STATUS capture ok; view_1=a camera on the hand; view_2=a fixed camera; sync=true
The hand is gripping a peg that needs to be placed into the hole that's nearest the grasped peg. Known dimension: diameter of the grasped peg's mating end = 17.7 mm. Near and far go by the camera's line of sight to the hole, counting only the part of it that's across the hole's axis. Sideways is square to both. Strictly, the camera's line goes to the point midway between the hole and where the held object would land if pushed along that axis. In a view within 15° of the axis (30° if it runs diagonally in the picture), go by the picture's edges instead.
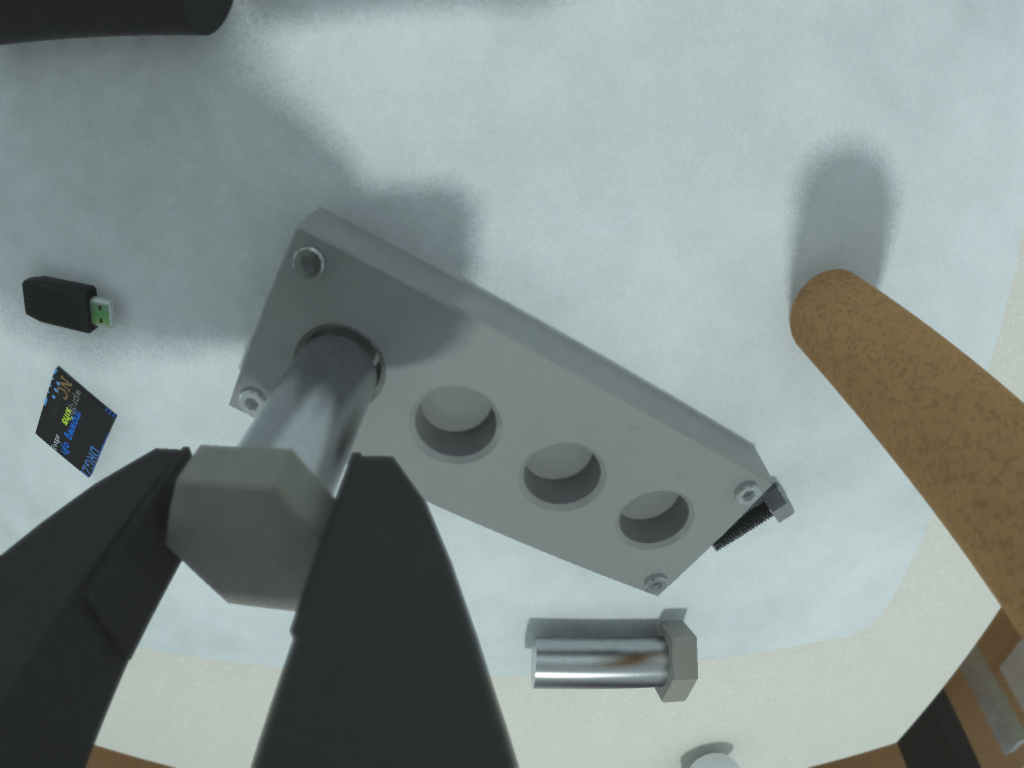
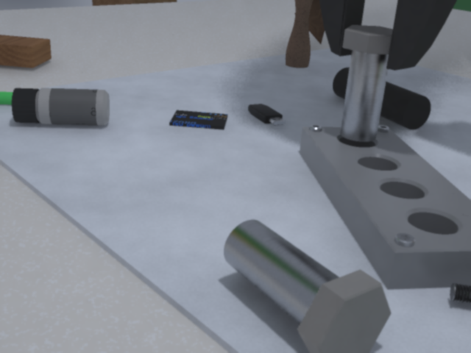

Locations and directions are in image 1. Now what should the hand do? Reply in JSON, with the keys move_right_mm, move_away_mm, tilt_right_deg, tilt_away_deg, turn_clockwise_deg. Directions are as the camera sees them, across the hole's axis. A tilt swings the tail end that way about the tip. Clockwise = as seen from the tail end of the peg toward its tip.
{"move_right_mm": 0.0, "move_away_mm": -0.1, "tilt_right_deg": 0, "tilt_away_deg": 0, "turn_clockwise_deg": 0}
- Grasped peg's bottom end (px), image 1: (335,374)
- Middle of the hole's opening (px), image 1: (338,368)
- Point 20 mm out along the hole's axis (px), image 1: (311,420)
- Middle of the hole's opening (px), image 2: (357,140)
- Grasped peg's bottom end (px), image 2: (358,135)
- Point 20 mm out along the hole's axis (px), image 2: (363,101)
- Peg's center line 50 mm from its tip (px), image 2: (374,32)
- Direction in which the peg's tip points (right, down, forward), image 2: [-0.06, 0.91, 0.41]
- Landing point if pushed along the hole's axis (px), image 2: (357,140)
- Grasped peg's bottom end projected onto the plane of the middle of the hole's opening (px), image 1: (338,368)
